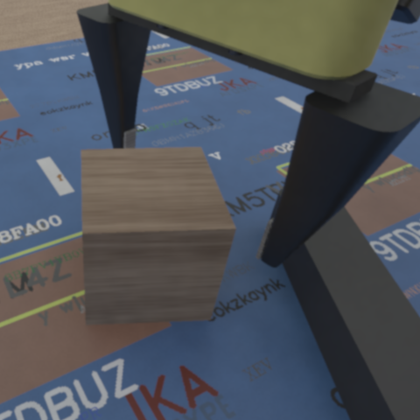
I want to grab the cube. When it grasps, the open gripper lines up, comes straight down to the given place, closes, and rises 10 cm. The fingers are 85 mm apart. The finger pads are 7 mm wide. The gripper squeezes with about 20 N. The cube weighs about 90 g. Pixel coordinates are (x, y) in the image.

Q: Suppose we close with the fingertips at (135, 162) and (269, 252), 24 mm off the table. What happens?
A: A finger catches its edge, and pushes it aside.
